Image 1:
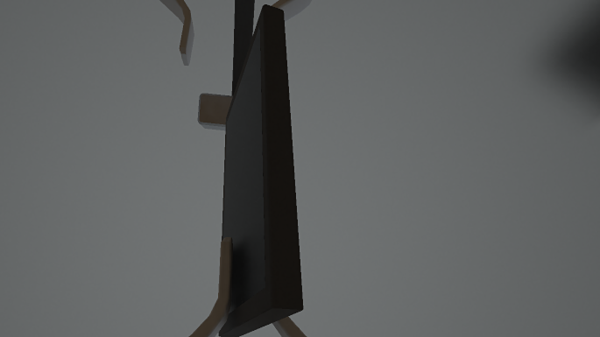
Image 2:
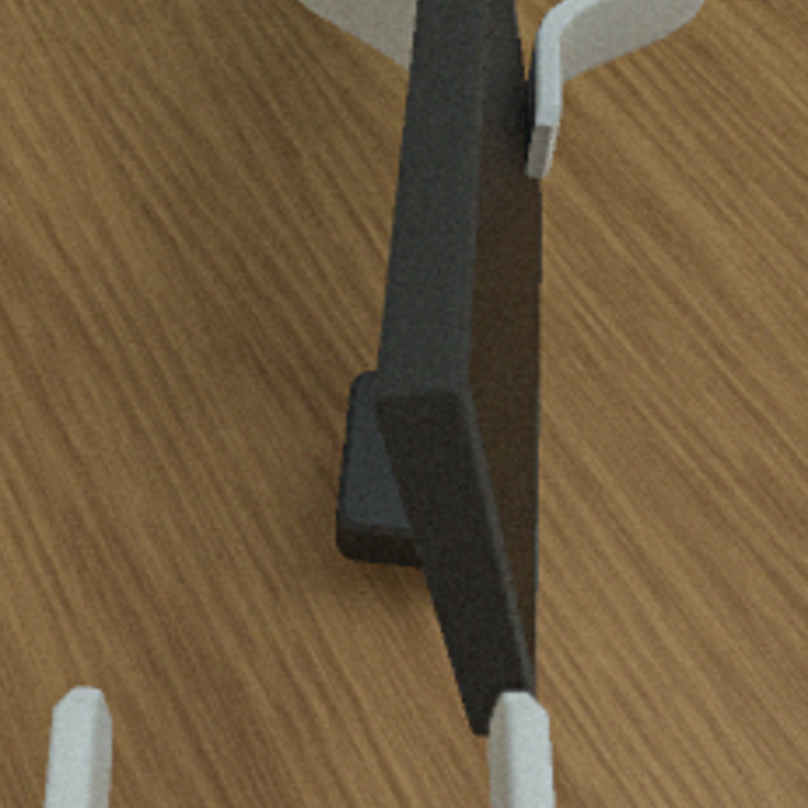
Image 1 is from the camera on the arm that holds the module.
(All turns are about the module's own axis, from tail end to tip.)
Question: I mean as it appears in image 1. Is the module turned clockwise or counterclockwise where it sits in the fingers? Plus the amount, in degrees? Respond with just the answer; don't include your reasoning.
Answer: Clockwise, 17°

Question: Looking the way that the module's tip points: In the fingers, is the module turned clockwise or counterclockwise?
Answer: Clockwise

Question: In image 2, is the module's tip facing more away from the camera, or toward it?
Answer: Toward

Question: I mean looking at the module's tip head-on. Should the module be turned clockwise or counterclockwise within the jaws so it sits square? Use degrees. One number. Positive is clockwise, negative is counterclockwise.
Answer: 17

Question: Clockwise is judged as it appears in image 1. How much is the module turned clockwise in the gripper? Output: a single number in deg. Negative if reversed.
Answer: 17
